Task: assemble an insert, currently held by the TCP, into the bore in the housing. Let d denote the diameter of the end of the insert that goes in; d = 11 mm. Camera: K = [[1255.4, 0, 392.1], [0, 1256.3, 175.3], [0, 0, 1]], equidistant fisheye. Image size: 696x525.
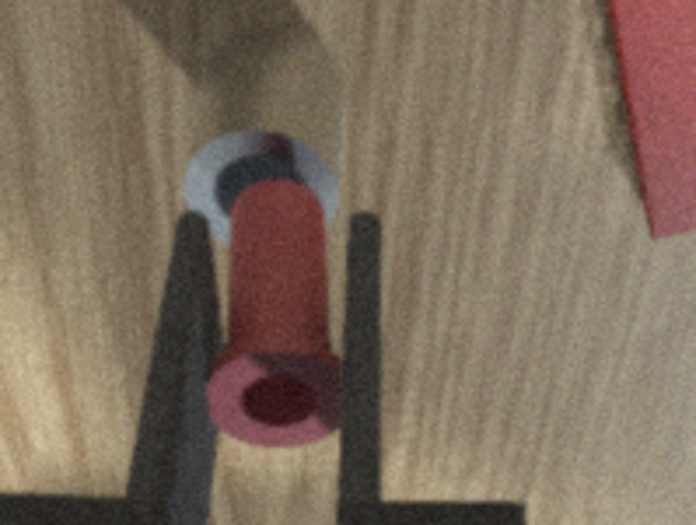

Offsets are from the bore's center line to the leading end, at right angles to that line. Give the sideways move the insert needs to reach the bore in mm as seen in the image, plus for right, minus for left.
-2.3 mm
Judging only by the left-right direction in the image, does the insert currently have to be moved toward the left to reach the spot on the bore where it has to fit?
Yes
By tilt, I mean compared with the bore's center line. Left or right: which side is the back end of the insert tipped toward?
Right
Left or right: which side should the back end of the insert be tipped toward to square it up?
Left
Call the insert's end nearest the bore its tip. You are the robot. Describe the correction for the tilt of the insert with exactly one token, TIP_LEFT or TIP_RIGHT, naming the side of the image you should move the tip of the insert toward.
TIP_RIGHT
